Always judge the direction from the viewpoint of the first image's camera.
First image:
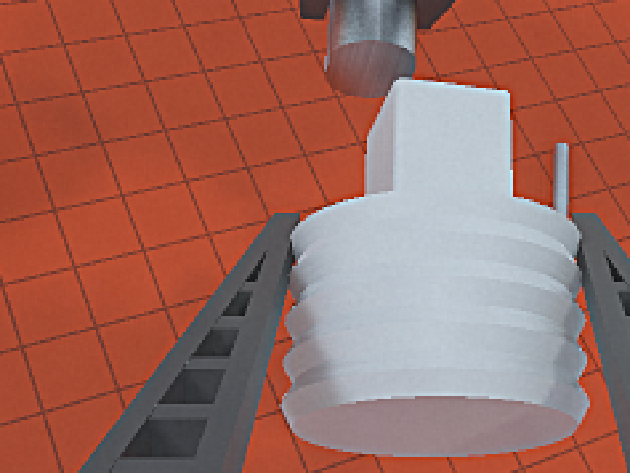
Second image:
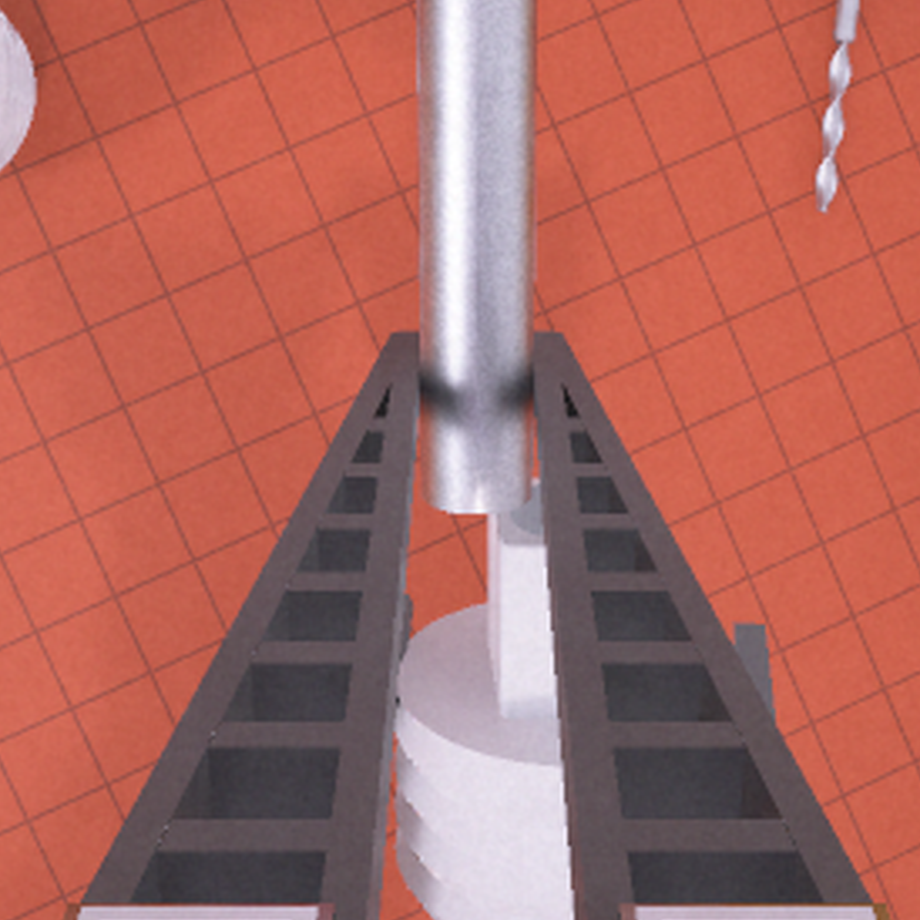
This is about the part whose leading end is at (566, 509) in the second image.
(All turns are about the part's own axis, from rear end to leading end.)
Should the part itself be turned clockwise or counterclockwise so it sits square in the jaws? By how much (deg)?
counterclockwise, 15°

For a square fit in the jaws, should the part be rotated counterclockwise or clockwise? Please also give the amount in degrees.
counterclockwise, 15°
